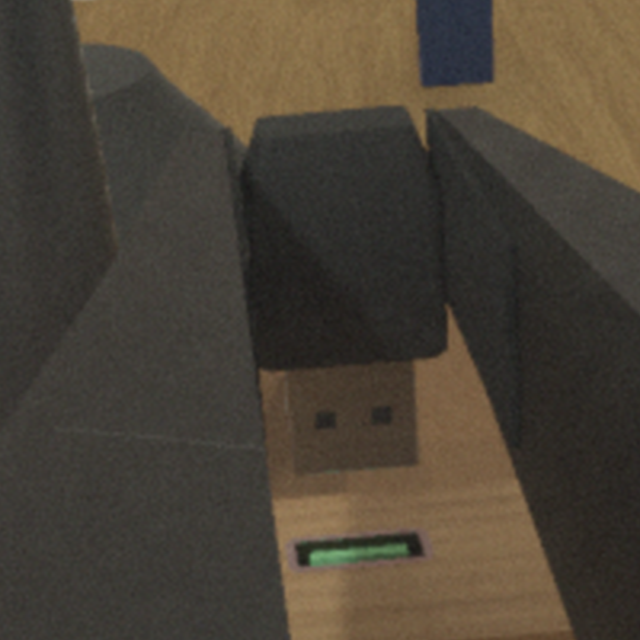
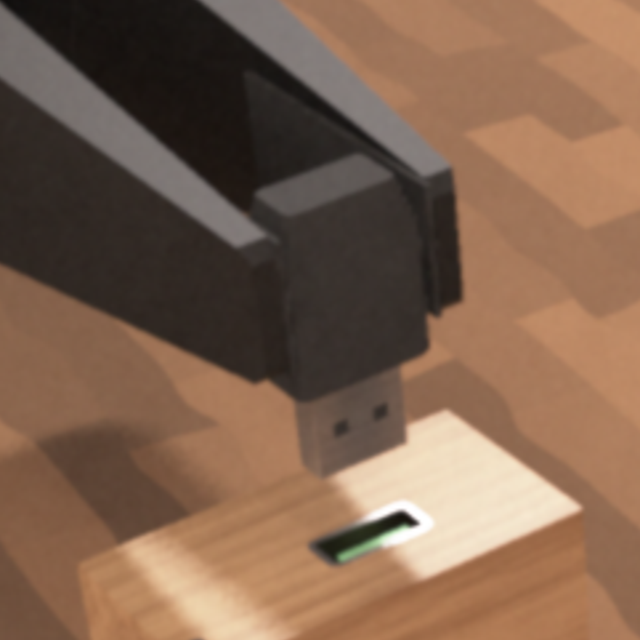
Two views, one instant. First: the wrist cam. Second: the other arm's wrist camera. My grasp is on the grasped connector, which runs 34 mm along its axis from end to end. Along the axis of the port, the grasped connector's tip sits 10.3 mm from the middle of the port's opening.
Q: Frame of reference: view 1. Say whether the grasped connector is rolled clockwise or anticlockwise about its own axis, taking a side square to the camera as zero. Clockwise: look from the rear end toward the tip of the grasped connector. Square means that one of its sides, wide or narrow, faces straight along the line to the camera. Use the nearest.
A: Anticlockwise
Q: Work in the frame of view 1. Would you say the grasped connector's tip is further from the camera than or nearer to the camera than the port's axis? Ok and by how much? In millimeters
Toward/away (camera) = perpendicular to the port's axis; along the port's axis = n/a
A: 1.3 mm nearer
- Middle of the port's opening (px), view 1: (358, 549)
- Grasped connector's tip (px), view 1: (354, 461)
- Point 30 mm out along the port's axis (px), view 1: (340, 264)
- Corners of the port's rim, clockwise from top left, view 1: (293, 542), (418, 531), (425, 557), (297, 568)
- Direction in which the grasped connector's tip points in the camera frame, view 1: [0.09, 0.94, 0.32]
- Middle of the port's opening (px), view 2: (369, 534)
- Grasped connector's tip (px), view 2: (355, 455)
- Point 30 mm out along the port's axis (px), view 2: (344, 306)
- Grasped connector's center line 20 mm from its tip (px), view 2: (337, 300)
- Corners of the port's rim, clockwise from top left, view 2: (313, 545), (402, 506), (425, 524), (335, 563)
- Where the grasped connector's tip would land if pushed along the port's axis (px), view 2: (363, 530)
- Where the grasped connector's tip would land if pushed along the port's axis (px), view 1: (360, 556)
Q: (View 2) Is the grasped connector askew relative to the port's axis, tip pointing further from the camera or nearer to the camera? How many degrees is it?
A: 0°
